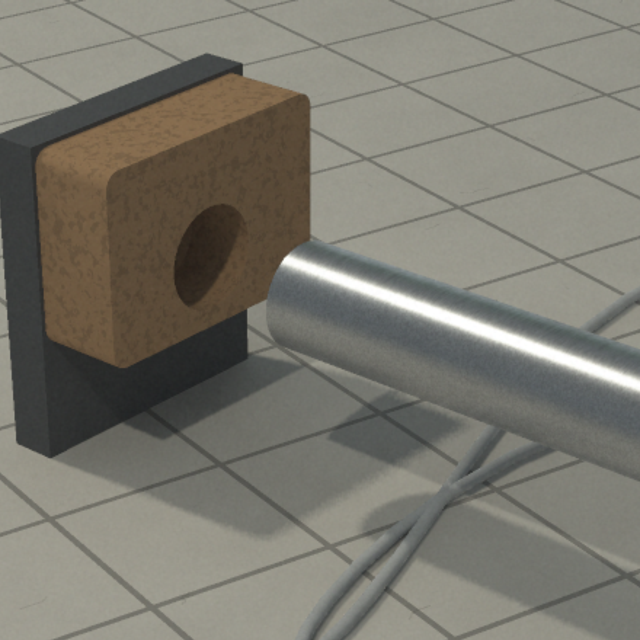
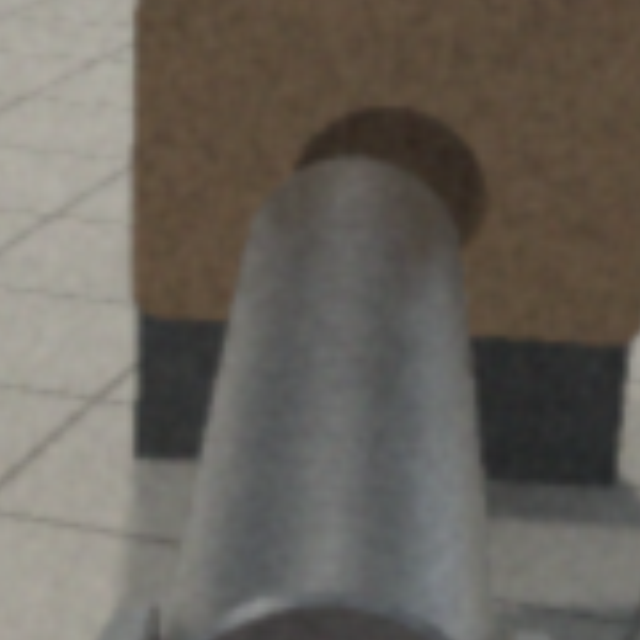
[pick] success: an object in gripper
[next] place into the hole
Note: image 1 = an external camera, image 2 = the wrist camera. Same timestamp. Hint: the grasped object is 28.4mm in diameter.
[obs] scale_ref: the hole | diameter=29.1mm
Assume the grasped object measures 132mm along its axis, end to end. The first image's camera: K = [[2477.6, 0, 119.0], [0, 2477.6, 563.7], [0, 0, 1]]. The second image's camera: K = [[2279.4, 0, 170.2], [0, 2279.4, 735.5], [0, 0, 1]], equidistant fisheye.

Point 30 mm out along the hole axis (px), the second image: [388, 261]
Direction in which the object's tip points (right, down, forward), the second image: [0.09, -0.48, 0.87]
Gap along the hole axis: 36.3 mm
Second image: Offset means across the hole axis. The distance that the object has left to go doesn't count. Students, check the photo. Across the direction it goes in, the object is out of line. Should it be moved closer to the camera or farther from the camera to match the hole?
Farther
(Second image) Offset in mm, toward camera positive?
1.8 mm
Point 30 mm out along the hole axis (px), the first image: [296, 287]
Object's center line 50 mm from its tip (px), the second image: [345, 393]
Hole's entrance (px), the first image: [211, 257]
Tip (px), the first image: [303, 294]
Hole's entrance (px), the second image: [387, 201]
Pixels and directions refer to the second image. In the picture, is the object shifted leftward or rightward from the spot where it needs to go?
It's shifted leftward.
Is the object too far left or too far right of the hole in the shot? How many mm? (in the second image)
Left, 4.6 mm
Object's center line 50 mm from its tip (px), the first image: [458, 350]
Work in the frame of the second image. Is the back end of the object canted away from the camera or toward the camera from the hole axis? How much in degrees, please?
0.0 degrees
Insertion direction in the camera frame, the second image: [0.09, -0.48, 0.87]
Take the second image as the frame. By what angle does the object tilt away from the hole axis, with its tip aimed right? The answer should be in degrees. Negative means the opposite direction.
0.2
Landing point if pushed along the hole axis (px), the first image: [199, 257]
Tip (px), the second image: [353, 261]
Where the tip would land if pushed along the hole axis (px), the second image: [356, 189]
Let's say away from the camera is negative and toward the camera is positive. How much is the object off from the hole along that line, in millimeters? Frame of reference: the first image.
+4.8 mm
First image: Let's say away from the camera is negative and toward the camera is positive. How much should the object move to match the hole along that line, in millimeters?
-4.8 mm
